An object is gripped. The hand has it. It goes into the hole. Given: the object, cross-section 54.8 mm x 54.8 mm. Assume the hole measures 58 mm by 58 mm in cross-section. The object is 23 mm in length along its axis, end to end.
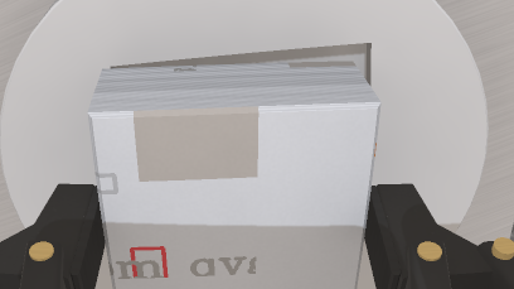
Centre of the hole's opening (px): [250, 163]
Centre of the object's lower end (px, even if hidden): [229, 171]
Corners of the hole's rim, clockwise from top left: [110, 66], [371, 42], [365, 240], [153, 258]
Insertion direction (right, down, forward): [-0.02, -0.49, 0.87]
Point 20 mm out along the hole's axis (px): [254, 216]
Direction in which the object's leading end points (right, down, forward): [-0.08, -0.43, 0.90]
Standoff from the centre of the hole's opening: 0.35 cm
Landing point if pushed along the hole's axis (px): [229, 163]

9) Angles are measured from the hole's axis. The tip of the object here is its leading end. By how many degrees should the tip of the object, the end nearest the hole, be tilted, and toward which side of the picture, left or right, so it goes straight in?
3° to the right

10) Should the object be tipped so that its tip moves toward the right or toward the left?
Its tip should move toward the right.

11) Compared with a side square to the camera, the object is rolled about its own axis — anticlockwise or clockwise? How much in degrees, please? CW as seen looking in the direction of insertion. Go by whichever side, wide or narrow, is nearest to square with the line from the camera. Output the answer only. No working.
Clockwise, 6 degrees

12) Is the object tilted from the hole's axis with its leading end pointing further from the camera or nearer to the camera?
Further

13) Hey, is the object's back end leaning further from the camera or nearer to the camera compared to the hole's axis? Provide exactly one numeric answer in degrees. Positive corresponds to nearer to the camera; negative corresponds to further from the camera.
4

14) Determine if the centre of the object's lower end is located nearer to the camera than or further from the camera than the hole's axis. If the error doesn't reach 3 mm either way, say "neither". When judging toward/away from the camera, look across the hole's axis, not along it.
neither

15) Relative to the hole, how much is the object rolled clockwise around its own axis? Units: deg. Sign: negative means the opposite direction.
5

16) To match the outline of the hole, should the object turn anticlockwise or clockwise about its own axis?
Anticlockwise

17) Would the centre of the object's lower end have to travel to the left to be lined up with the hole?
No

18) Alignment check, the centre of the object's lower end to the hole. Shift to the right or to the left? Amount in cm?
Right, 0.51 cm
